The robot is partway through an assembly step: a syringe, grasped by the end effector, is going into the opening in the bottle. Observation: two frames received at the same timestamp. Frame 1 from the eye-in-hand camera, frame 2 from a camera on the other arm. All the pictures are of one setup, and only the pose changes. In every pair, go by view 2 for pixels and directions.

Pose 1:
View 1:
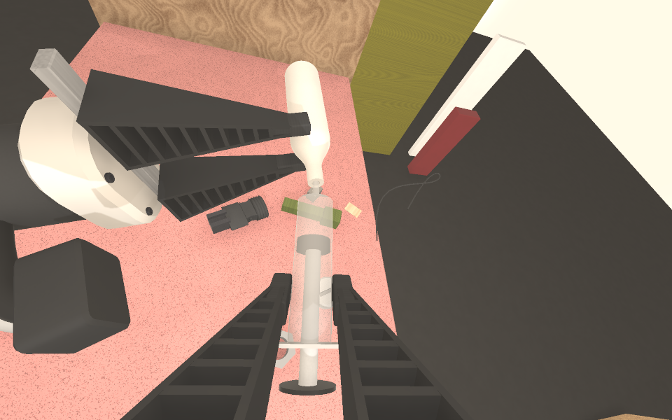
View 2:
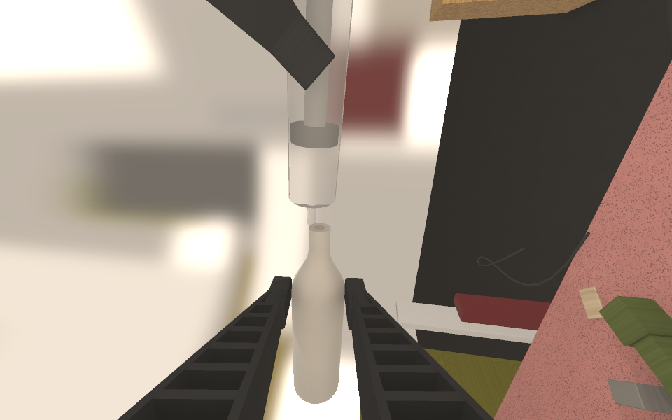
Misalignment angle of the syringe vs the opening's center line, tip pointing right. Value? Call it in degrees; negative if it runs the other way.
-1
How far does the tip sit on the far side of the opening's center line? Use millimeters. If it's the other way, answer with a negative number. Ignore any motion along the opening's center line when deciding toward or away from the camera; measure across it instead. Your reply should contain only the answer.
-0.1

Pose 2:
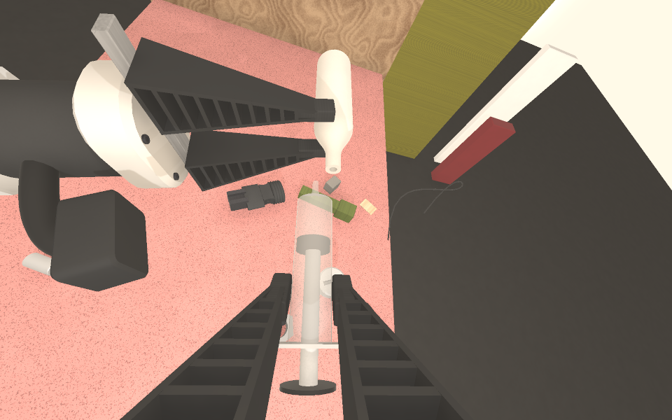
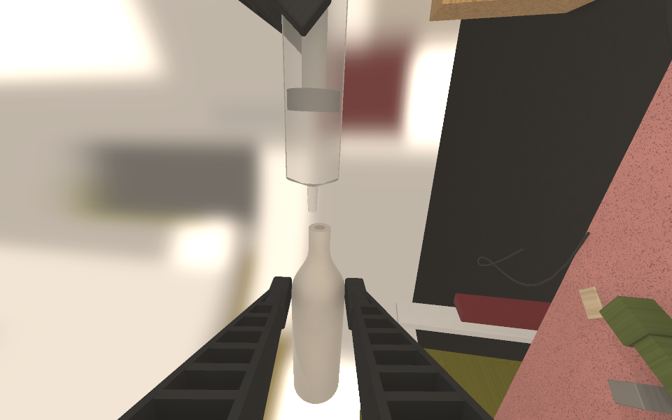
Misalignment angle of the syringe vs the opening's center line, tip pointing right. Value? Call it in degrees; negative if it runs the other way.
0
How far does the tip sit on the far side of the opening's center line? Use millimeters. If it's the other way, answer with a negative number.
-10.4

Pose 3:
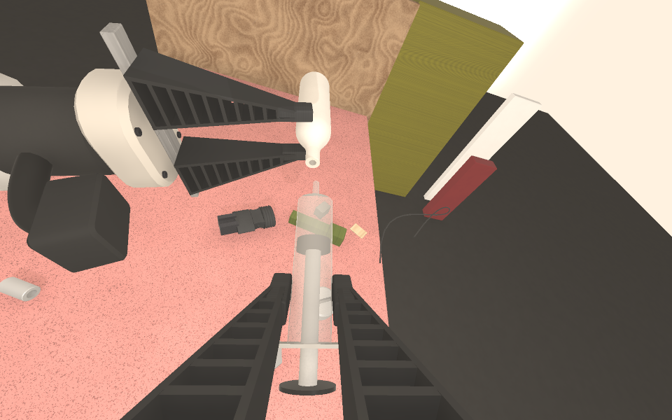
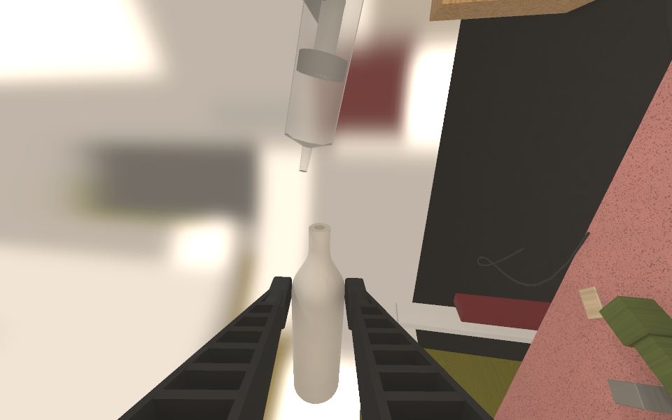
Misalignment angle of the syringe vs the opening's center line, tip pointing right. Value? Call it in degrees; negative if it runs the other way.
-10
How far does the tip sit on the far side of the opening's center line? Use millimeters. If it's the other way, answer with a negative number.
2.6

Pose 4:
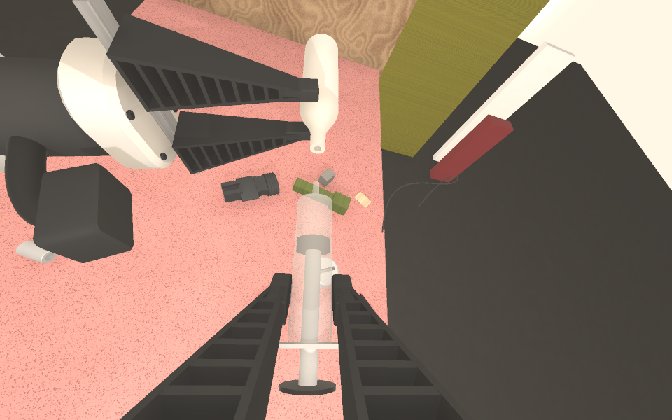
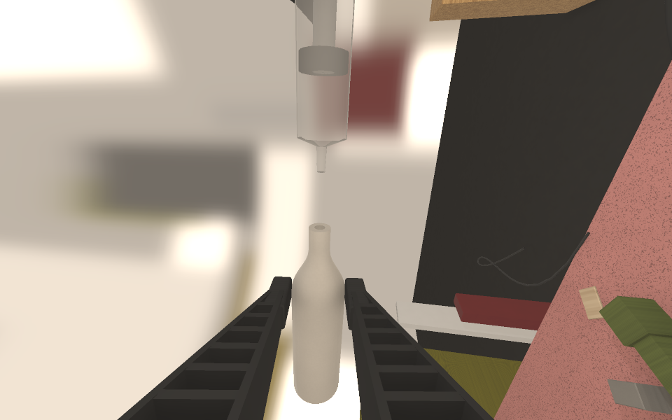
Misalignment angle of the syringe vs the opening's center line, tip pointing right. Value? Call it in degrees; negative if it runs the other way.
0
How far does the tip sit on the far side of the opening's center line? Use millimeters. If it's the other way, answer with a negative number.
0.0

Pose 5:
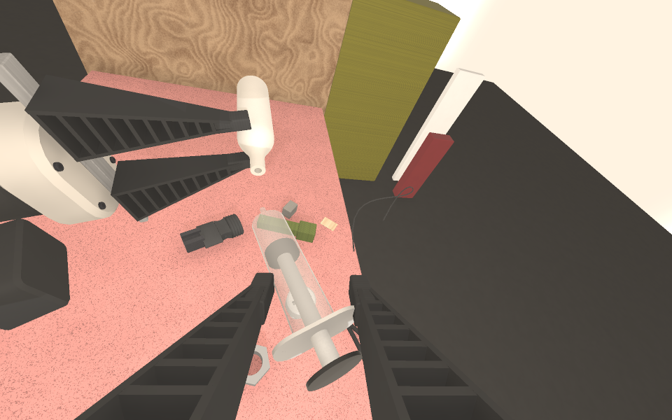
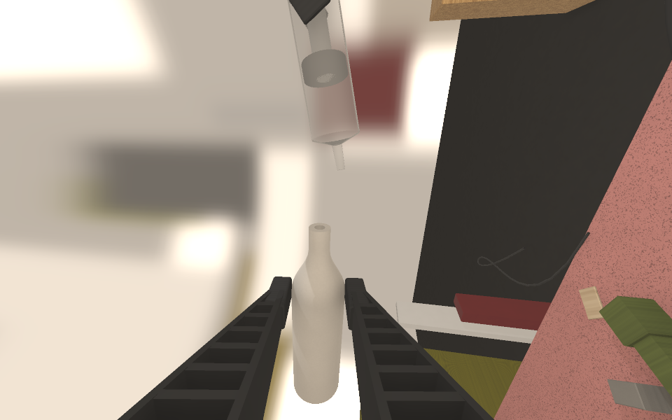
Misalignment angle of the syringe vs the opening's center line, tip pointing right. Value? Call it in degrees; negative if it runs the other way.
12
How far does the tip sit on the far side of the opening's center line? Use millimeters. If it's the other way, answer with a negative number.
0.4
